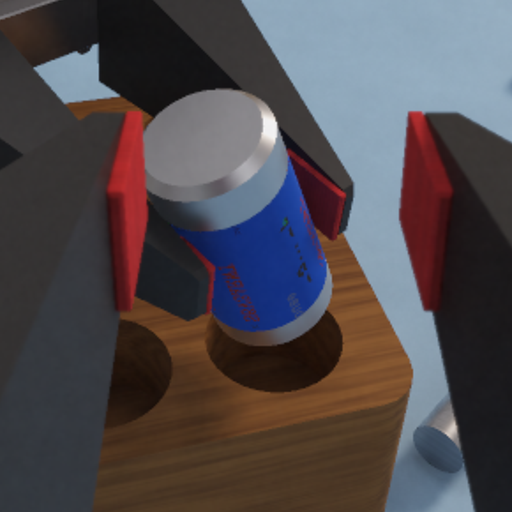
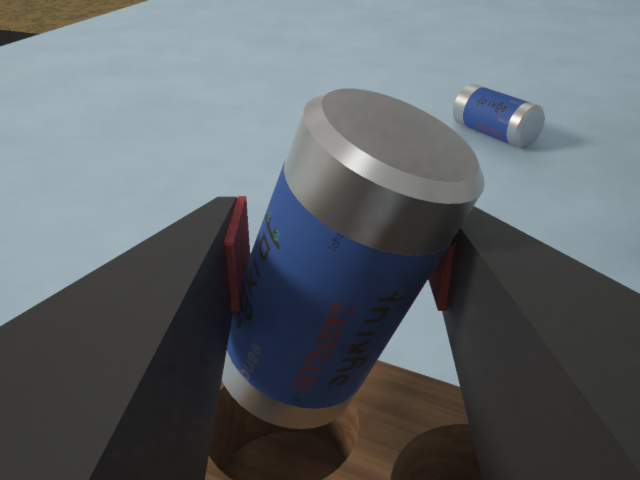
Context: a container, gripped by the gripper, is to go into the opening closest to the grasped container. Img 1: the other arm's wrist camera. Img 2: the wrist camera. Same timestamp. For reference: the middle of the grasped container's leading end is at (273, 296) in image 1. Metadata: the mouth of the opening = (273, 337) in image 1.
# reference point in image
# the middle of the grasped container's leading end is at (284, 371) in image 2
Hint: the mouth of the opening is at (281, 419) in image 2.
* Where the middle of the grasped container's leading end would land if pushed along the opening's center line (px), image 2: (286, 419)

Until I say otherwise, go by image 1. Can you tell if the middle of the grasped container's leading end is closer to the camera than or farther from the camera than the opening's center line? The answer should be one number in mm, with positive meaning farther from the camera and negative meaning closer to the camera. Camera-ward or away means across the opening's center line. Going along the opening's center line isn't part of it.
-0.8

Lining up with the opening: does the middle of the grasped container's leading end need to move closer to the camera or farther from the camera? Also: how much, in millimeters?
0.8 mm farther
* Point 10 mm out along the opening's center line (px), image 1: (276, 308)
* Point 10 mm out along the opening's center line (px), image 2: (279, 387)
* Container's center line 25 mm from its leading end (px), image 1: (244, 232)

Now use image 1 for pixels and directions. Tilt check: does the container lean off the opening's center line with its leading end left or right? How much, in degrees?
16° right

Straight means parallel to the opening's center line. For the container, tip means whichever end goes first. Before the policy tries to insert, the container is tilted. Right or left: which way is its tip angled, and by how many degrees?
Right, 16 degrees
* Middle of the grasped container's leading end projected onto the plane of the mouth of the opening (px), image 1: (270, 340)

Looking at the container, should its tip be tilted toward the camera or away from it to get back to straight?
toward

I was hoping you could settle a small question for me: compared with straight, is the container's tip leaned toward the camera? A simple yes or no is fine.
No

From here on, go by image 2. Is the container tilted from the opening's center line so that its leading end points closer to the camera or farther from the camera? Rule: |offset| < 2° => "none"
Farther

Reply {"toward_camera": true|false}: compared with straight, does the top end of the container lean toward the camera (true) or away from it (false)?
{"toward_camera": true}

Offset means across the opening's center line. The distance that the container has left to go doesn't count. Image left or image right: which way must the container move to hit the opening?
Image left
